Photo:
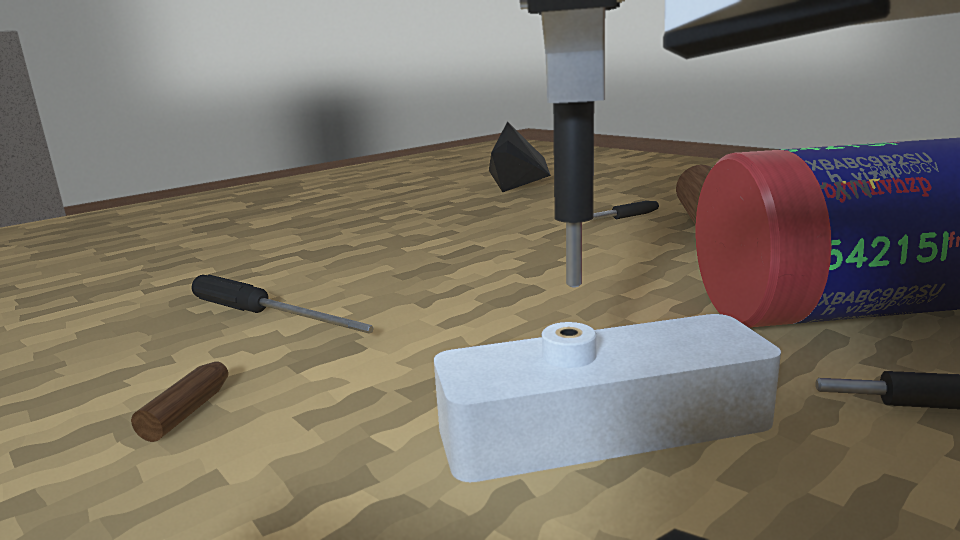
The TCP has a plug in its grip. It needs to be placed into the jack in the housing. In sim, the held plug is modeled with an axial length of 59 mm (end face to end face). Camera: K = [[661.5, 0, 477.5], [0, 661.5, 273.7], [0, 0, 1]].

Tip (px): (574, 285)
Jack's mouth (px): (568, 332)
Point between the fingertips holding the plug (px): (577, 95)
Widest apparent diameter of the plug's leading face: 11 px
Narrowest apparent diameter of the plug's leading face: 4 px
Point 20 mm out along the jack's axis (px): (568, 260)
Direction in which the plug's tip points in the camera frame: [0.05, 0.94, 0.33]
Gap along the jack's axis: 13.3 mm
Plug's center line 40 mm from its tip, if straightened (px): (573, 128)
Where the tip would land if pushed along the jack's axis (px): (574, 332)
